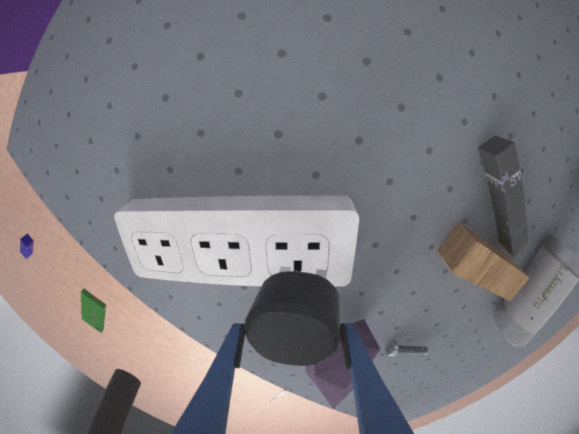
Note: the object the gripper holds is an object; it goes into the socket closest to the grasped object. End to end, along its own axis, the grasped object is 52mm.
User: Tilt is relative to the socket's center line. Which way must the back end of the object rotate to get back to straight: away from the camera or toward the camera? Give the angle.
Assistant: Away from the camera, 9°

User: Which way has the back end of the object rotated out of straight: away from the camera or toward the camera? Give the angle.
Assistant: Toward the camera, 9°

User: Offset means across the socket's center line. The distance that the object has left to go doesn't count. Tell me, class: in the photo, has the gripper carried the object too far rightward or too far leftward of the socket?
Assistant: It has carried it too far rightward.

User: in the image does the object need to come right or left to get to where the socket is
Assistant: left

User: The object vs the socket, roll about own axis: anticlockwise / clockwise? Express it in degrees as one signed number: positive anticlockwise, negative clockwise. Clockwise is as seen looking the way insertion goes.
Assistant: -1

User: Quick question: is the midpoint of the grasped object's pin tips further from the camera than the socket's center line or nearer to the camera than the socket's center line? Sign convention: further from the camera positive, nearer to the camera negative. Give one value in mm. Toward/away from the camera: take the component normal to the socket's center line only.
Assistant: 3.7
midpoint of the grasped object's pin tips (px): [303, 283]
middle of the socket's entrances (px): [297, 257]
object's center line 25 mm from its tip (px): [297, 307]
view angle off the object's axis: 34°
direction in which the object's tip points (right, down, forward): [0.16, -0.31, 0.94]
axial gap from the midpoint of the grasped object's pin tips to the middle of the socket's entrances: 23.0 mm
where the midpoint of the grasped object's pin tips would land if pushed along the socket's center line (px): [303, 261]
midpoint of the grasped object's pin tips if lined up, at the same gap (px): [297, 279]
